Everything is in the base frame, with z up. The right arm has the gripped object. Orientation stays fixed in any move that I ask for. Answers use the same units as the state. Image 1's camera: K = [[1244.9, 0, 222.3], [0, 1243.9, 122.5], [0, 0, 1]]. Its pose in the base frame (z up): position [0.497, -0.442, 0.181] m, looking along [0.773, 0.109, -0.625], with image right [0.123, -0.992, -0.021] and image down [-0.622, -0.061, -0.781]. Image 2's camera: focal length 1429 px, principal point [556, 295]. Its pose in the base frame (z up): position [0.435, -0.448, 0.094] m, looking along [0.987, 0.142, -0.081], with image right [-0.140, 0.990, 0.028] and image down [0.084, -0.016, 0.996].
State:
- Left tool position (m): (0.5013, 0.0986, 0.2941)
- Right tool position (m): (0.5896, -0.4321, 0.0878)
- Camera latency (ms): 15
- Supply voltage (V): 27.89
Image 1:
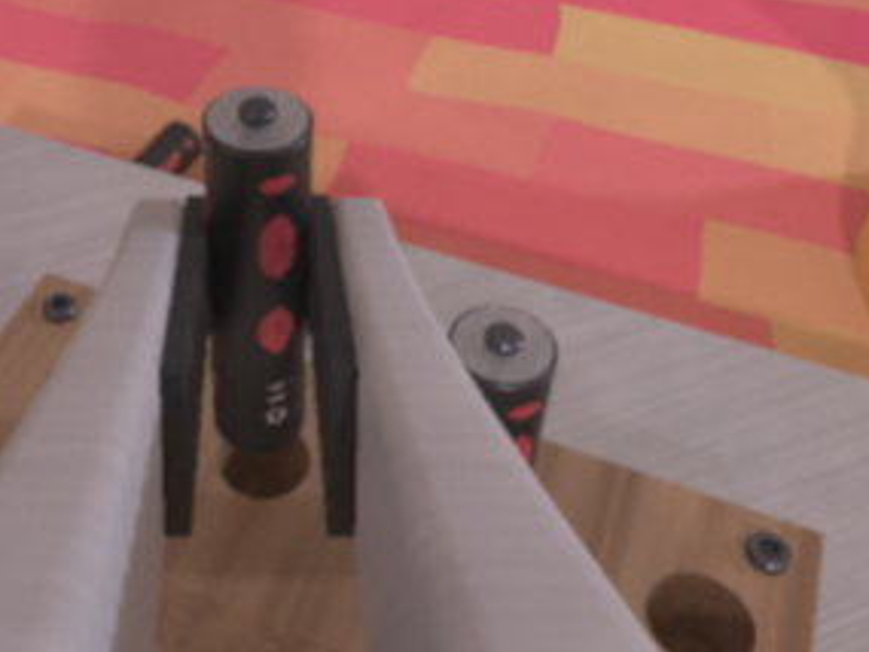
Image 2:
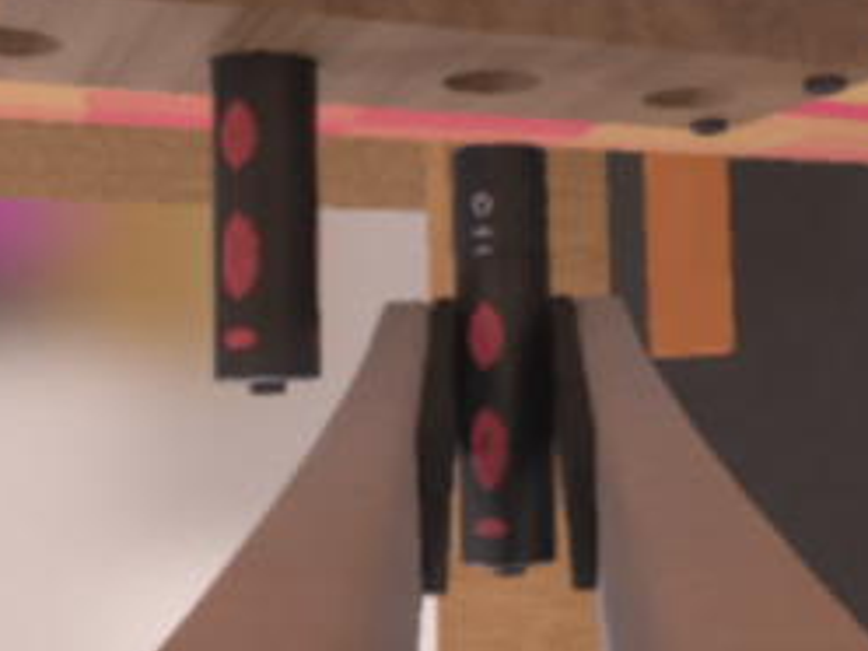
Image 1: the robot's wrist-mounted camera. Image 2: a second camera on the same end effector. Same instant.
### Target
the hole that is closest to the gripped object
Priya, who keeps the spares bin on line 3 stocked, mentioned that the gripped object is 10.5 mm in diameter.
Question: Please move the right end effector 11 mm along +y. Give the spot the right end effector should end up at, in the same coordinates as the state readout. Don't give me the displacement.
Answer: (0.5896, -0.4211, 0.0878)
